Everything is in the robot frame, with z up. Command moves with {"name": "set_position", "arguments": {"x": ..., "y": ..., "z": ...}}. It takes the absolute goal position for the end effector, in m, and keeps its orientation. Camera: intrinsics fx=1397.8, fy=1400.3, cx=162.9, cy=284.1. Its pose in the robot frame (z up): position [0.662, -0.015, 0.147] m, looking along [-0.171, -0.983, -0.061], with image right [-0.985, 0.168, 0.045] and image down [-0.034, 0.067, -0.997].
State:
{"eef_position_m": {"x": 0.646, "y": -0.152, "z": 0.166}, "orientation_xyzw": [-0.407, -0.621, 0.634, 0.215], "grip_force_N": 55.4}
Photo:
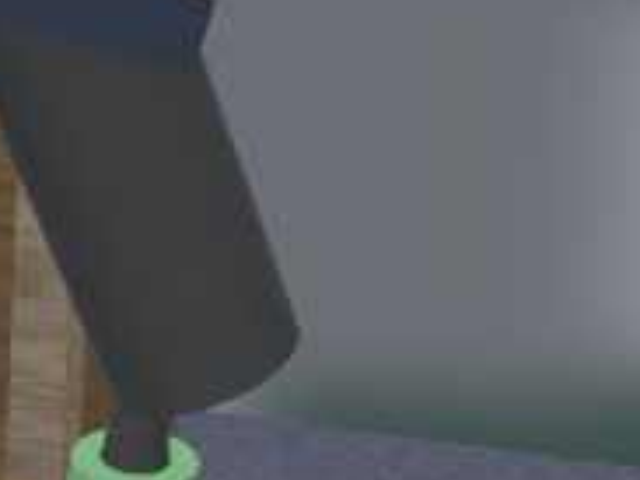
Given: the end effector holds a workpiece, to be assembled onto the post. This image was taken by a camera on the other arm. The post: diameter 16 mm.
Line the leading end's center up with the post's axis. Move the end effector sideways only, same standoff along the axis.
{"name": "set_position", "arguments": {"x": 0.652, "y": -0.157, "z": 0.168}}
